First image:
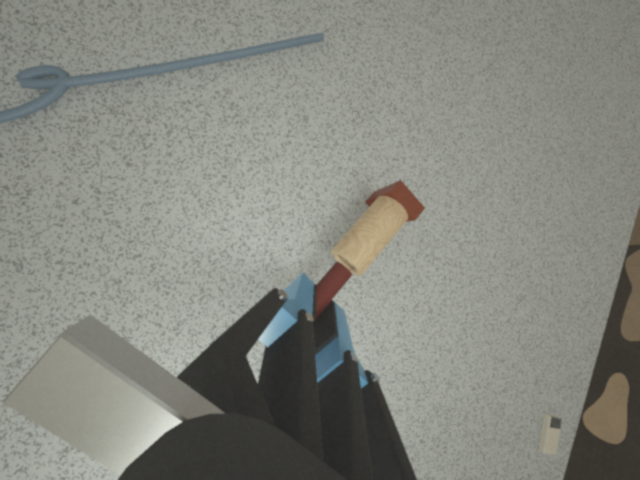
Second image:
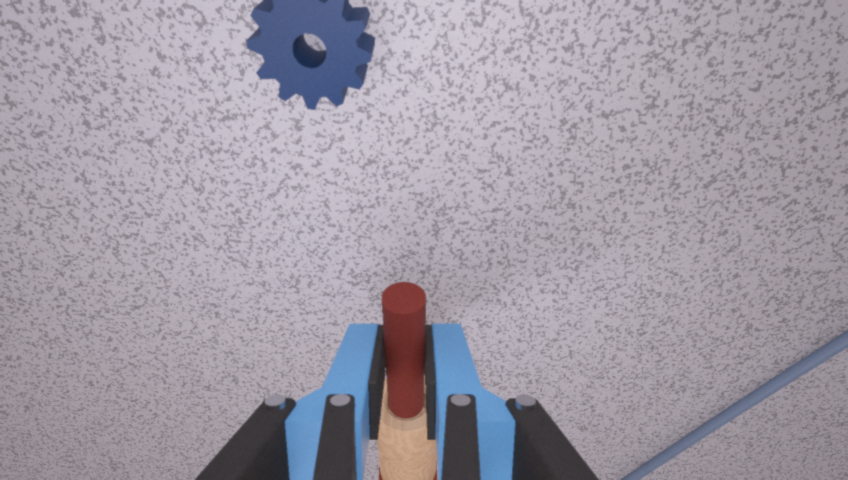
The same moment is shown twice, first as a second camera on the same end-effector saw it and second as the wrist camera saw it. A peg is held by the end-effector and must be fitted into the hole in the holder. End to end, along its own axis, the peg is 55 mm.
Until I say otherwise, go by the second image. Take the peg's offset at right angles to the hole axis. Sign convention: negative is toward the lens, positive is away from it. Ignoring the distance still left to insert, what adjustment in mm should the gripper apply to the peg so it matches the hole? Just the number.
3.4
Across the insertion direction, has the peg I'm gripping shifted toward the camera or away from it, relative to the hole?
It has shifted toward the camera.
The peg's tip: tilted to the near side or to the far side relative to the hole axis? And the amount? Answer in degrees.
0°
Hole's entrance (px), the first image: (345, 263)
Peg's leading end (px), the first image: (344, 268)
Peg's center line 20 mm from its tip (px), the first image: (323, 292)
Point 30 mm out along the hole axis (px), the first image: (315, 299)
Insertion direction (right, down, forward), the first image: [0.66, -0.72, 0.22]
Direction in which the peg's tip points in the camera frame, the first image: [0.66, -0.72, 0.22]
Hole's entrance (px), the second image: (406, 399)
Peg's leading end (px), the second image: (406, 402)
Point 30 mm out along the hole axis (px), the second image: (405, 348)
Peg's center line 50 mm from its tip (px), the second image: (404, 307)
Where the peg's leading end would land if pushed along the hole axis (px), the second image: (406, 407)
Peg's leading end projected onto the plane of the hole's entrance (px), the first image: (348, 263)
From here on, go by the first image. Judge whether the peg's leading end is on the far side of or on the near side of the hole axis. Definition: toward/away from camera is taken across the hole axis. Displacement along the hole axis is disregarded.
Near side
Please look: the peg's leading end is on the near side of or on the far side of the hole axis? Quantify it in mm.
Near side, 3.2 mm
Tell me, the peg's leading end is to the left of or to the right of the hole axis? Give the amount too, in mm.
Right, 1.3 mm
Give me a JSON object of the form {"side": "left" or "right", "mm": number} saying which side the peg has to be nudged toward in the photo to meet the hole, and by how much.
{"side": "left", "mm": 1.3}
